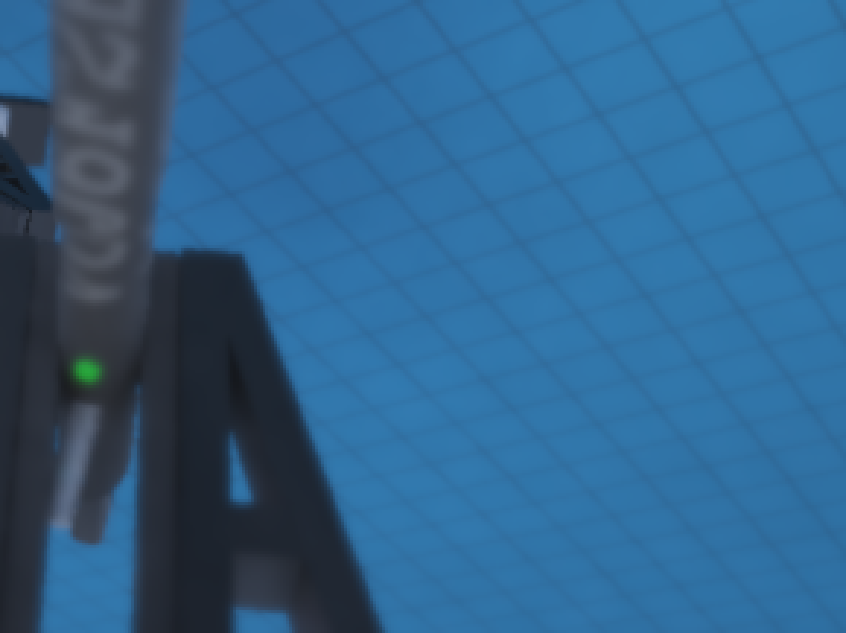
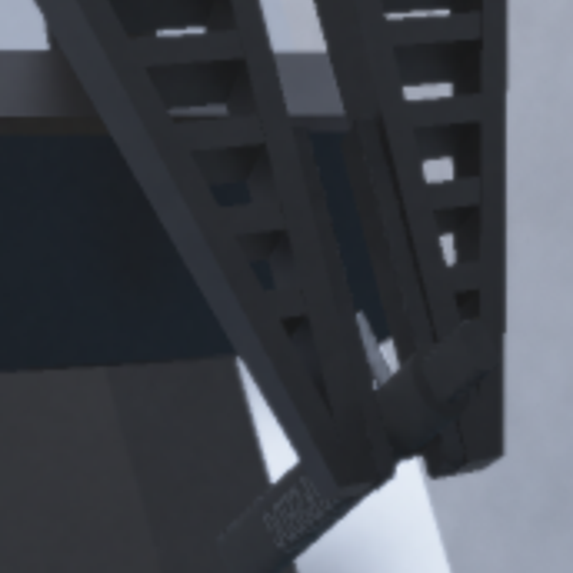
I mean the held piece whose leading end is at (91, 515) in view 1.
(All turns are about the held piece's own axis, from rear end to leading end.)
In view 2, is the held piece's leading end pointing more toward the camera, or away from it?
toward
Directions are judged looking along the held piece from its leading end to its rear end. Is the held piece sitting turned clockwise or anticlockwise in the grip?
anticlockwise
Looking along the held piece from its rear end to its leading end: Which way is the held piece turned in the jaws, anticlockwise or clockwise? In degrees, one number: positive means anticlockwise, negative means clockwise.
-11
